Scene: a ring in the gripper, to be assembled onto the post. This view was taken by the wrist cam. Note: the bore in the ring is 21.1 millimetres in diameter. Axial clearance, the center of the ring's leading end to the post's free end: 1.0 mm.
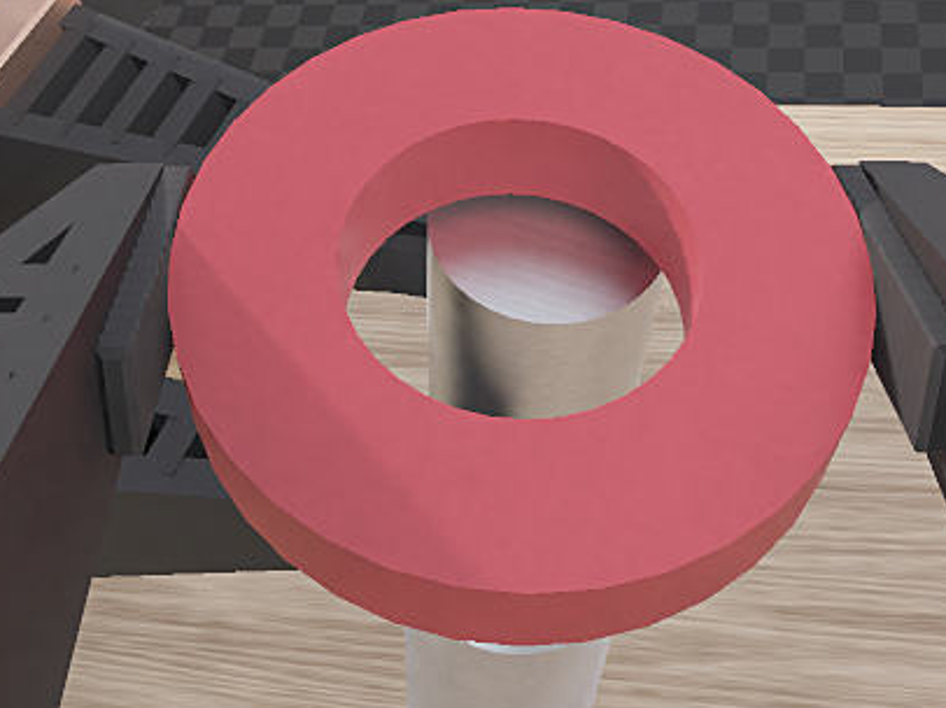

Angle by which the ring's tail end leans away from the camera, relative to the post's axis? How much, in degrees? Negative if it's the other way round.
0.0

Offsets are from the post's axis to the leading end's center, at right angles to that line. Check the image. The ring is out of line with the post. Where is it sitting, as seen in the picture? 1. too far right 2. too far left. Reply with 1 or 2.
2

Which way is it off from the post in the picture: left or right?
Left

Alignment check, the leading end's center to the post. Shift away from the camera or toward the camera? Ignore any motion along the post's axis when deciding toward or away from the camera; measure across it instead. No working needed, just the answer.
Away
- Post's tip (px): (549, 220)
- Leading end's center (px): (513, 328)
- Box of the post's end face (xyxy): [427, 127, 671, 323]
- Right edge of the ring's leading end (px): (843, 361)
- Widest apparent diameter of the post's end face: 245 px
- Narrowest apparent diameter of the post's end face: 195 px
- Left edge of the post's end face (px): (428, 209)
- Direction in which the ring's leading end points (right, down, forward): [0.00, 0.60, 0.80]
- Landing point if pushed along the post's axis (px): (512, 336)
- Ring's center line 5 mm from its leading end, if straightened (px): (517, 283)
